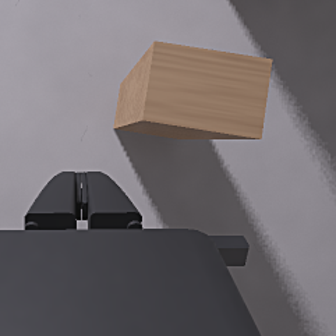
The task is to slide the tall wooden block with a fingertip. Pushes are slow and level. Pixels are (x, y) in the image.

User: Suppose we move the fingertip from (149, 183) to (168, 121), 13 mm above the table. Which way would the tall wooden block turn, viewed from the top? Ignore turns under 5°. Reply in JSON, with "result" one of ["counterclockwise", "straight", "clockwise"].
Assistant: {"result": "counterclockwise"}

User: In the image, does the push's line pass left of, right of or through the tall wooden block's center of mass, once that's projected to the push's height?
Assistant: Right of it
